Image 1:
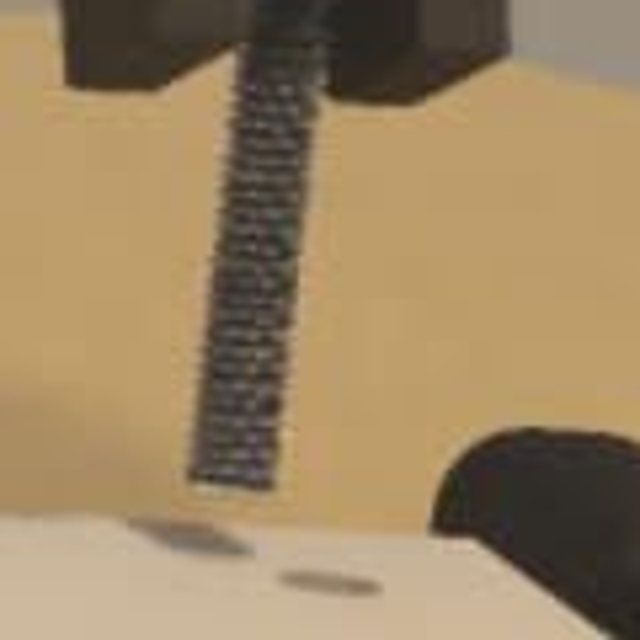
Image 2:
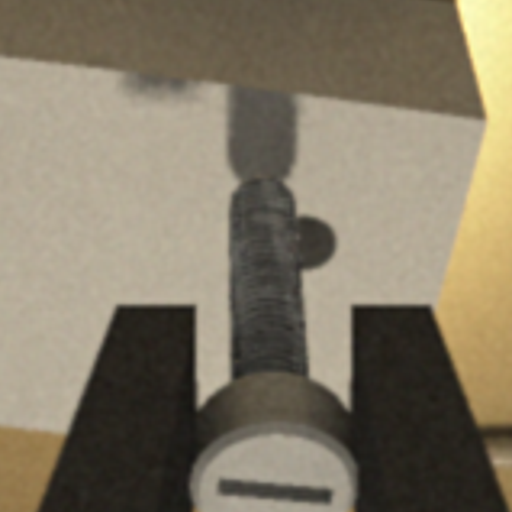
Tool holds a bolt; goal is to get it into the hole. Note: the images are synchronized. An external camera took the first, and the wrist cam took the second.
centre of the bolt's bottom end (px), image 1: (229, 490)
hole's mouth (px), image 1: (329, 583)
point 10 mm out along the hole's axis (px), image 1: (344, 458)
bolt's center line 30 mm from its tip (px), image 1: (275, 108)
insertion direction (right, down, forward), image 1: [-0.12, 0.93, 0.34]
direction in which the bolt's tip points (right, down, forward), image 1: [-0.13, 0.95, 0.30]
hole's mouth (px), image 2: (303, 243)
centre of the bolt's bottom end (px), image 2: (262, 203)
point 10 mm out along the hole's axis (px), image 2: (305, 293)
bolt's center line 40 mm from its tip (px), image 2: (272, 431)
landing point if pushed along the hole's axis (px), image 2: (262, 179)
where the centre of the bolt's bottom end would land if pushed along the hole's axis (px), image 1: (222, 554)
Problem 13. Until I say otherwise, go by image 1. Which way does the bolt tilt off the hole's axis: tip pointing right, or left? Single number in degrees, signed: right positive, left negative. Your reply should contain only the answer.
0
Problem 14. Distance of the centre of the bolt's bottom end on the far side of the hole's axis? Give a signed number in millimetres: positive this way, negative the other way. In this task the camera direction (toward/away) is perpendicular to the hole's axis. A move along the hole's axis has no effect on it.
6.3
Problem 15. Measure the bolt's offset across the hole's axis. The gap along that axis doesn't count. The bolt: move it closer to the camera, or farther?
Closer
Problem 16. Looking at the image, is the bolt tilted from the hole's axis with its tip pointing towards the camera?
yes
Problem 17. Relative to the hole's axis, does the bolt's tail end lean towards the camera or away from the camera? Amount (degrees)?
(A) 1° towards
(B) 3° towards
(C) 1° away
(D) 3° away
D
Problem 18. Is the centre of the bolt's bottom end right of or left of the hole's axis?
left
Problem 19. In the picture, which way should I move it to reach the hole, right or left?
right
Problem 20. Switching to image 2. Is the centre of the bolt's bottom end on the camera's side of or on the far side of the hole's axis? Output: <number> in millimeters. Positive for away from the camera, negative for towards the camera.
-9.6
